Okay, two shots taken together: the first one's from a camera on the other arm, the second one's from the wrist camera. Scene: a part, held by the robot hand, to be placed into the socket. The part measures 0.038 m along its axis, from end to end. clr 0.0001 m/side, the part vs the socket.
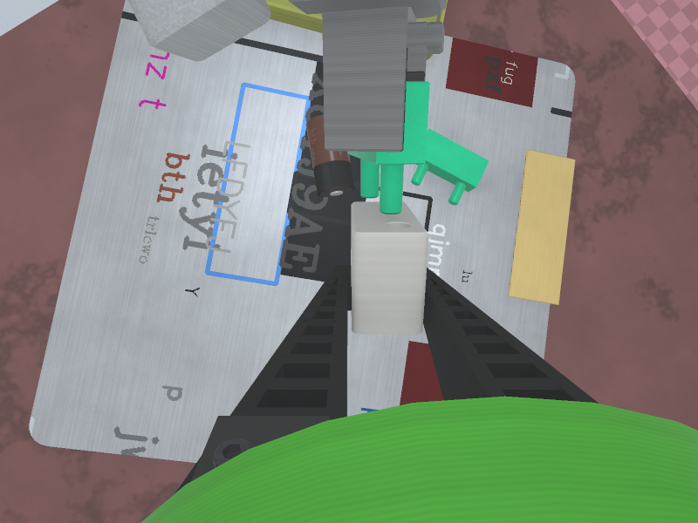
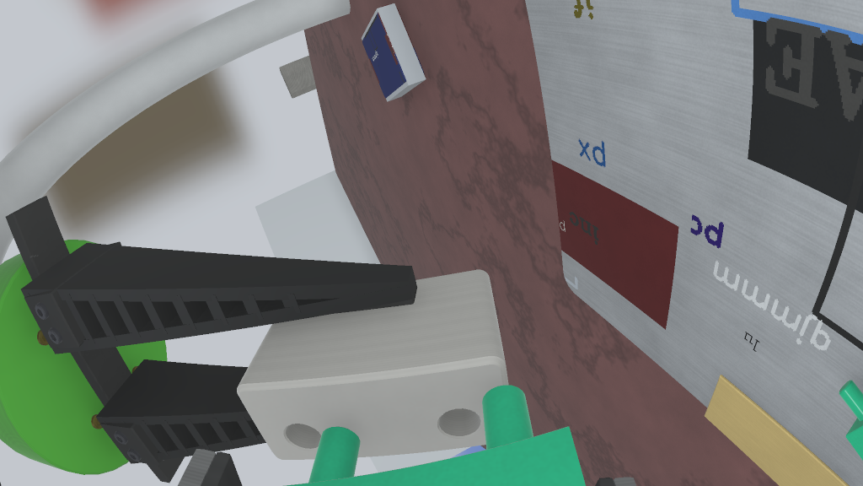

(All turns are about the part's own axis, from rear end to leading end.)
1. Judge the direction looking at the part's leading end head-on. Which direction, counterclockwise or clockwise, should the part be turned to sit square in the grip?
Counterclockwise
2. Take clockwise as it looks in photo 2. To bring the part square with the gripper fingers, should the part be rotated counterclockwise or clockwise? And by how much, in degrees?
25° clockwise
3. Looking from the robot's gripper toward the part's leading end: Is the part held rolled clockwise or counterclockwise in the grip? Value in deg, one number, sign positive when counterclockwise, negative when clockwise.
25
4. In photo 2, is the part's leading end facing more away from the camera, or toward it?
Away
